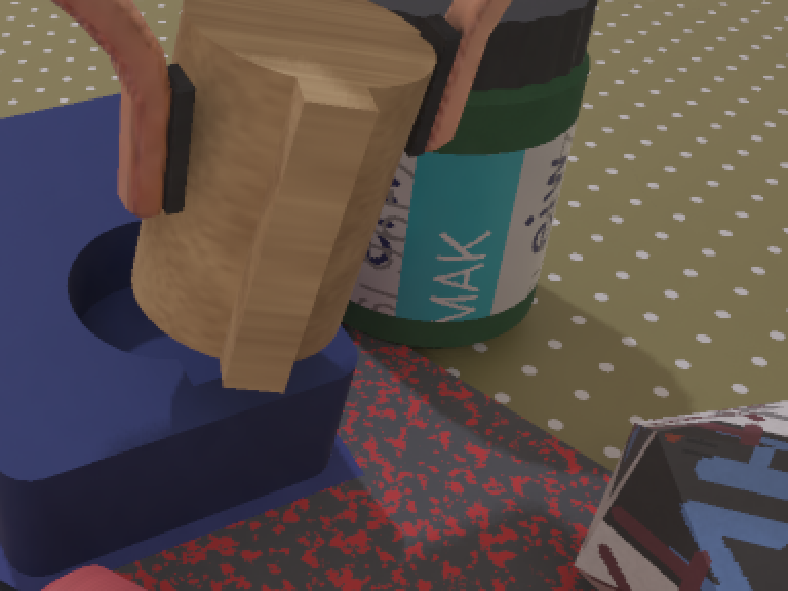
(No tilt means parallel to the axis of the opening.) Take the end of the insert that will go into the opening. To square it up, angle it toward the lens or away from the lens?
Away from the lens
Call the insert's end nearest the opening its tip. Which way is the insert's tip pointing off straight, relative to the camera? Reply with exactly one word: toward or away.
toward
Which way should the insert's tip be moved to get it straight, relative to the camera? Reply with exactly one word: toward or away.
away
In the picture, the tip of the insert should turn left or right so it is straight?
right
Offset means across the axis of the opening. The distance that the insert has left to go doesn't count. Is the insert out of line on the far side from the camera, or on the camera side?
On the camera side, 15.3 mm.
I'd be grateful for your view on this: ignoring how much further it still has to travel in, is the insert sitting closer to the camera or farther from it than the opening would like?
closer
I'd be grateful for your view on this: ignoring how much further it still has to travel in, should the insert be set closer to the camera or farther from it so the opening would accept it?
farther
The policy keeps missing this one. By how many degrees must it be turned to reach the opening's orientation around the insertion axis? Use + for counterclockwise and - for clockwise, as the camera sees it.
22°
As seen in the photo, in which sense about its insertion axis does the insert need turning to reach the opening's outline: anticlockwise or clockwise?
anticlockwise
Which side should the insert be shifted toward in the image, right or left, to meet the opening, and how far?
Left, 11.2 mm
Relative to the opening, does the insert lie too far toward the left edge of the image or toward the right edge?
It lies too far toward the right edge.
